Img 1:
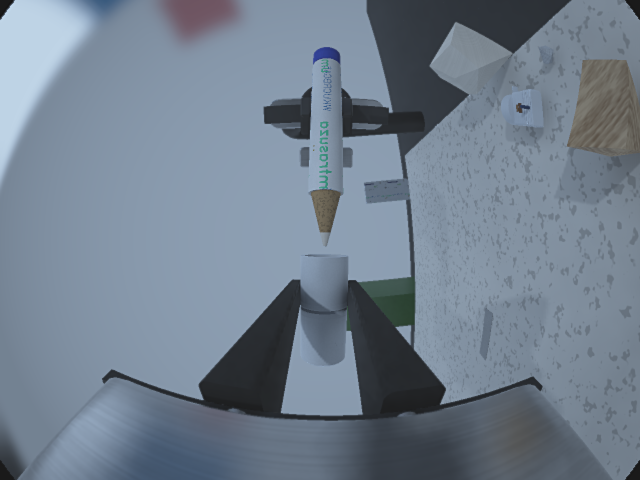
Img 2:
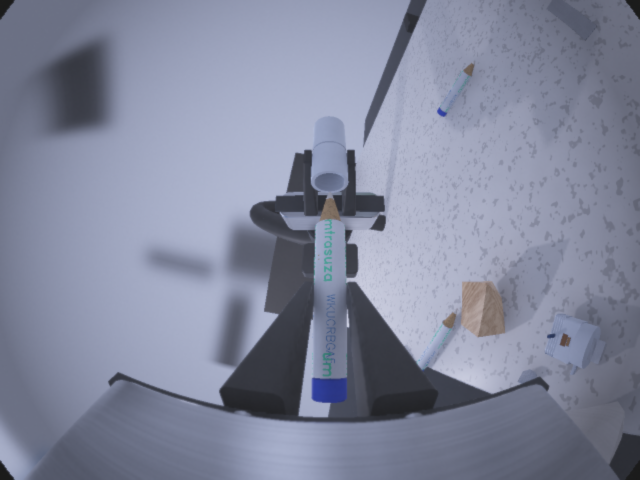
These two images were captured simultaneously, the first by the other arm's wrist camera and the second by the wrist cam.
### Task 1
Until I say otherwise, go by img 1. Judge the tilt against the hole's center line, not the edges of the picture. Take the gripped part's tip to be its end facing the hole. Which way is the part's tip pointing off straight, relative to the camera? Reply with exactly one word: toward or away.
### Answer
toward

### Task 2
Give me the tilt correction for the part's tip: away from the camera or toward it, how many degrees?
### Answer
Away from the camera, 4°

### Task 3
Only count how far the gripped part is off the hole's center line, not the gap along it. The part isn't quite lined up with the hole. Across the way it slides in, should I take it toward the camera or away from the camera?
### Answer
away

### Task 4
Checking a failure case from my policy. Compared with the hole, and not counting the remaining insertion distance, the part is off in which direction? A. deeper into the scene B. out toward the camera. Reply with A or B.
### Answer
B
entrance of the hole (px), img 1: [324, 255]
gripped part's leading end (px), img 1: [325, 246]
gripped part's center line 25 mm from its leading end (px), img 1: [325, 199]
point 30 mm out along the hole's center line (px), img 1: [325, 200]
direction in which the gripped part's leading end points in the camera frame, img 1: [-0.02, 1.00, -0.06]
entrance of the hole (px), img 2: [329, 182]
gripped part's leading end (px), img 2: [330, 192]
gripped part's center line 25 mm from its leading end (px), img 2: [330, 222]
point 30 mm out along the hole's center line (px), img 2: [329, 220]
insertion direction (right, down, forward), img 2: [0.02, -0.92, 0.39]
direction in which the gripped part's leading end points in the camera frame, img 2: [0.02, -0.89, 0.45]
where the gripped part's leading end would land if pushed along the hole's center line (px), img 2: [329, 186]
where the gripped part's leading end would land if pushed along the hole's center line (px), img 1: [324, 256]

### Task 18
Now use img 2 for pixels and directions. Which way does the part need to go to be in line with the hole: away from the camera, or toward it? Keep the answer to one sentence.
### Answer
It needs to go toward the camera.

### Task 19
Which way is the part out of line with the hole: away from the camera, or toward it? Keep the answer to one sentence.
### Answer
It is out of line away from the camera.

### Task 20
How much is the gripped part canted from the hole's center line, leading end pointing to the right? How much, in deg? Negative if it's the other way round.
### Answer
0
